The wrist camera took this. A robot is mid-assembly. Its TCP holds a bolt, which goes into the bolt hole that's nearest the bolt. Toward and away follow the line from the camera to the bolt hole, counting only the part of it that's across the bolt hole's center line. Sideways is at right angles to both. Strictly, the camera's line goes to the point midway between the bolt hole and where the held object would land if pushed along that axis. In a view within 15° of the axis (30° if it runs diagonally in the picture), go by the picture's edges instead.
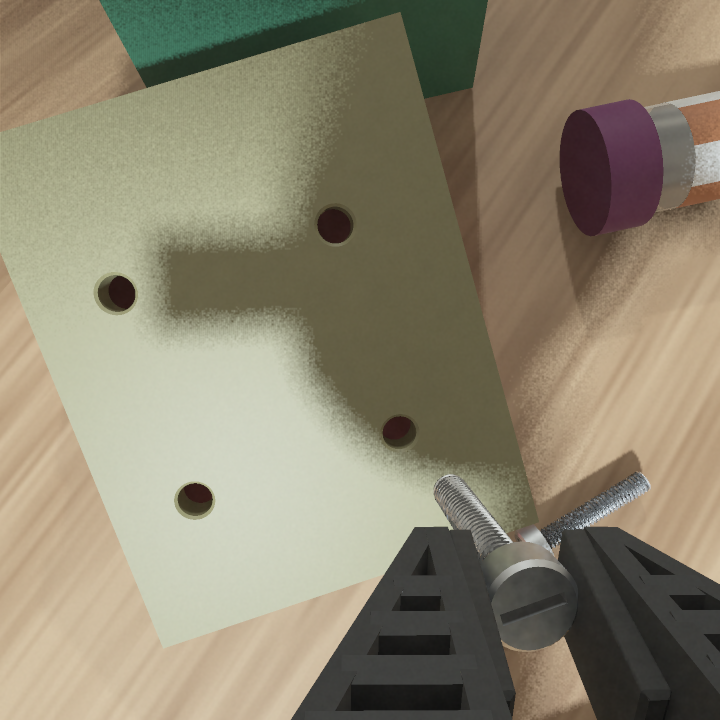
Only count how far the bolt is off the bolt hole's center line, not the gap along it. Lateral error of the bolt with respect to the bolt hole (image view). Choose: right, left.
Right
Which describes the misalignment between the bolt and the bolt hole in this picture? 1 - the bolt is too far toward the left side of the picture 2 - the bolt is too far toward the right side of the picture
2
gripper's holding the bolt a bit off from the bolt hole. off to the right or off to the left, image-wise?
to the right
